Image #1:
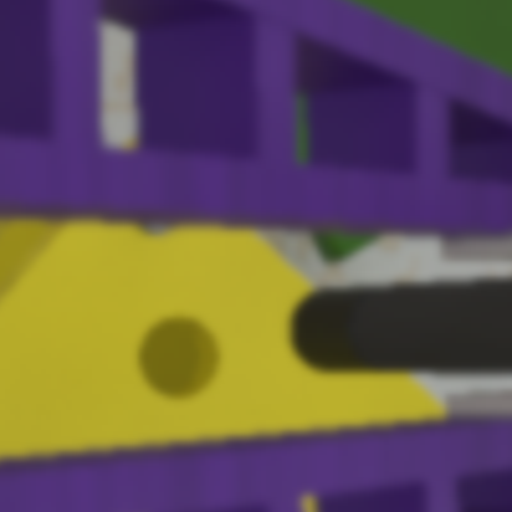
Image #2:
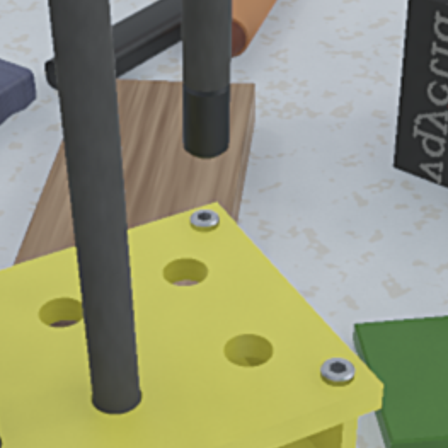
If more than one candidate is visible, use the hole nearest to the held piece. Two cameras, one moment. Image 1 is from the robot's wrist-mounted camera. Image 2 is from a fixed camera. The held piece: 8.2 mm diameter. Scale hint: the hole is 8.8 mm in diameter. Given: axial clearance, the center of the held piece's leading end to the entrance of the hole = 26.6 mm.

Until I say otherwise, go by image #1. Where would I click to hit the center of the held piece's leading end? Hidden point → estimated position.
[322, 330]

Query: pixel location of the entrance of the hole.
[179, 357]

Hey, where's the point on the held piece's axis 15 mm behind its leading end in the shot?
[401, 328]

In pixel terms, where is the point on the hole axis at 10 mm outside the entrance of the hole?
[216, 357]

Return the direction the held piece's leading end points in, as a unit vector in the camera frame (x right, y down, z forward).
[-0.63, 0.01, 0.78]

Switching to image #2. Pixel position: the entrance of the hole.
[185, 272]

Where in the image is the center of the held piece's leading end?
[206, 149]

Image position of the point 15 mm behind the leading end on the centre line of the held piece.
[206, 73]

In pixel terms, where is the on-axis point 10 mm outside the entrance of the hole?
[183, 229]

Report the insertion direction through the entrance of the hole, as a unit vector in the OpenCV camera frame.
[0.06, 0.77, 0.64]

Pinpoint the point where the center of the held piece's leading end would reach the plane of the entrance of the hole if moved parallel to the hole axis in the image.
[209, 269]

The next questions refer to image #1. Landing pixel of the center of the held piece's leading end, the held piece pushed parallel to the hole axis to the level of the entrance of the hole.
[214, 333]

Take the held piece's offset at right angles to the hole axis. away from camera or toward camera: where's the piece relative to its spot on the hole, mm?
away from camera, 3.9 mm

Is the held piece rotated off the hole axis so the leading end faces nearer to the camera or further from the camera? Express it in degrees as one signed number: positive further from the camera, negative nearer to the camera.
-2
